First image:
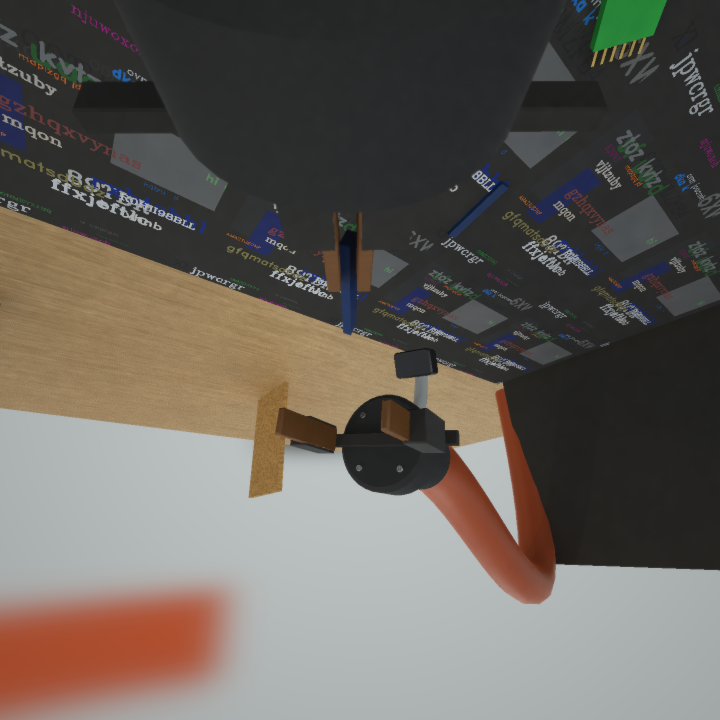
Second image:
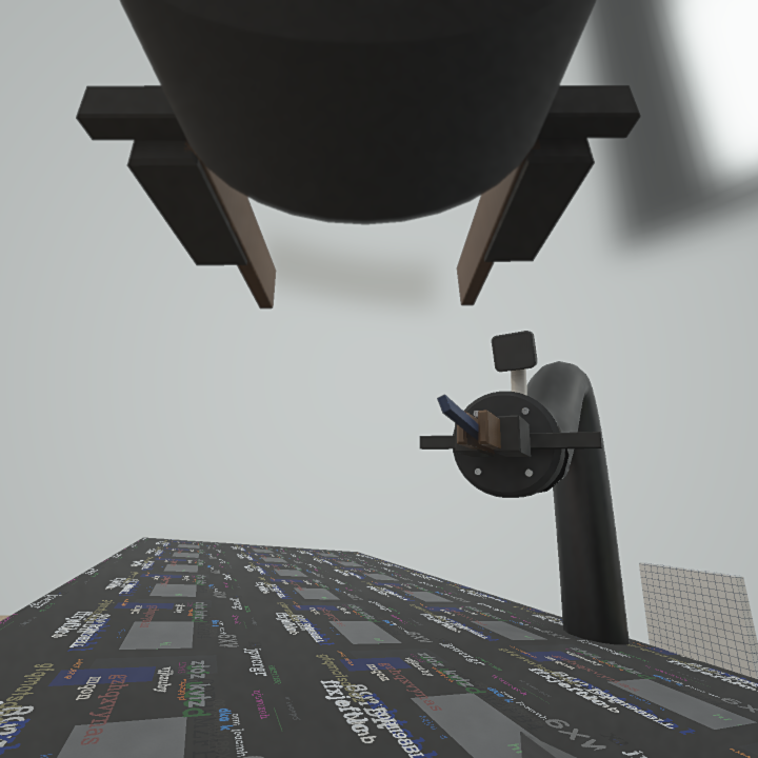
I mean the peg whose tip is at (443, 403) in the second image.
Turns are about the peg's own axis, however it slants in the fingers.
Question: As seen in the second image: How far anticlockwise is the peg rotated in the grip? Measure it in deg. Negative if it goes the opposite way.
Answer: 23
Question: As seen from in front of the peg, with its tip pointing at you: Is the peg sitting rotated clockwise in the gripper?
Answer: no
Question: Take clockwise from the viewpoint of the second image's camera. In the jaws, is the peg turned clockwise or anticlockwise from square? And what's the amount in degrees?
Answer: anticlockwise, 23 degrees
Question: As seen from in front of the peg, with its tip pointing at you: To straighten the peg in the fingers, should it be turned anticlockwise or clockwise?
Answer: clockwise
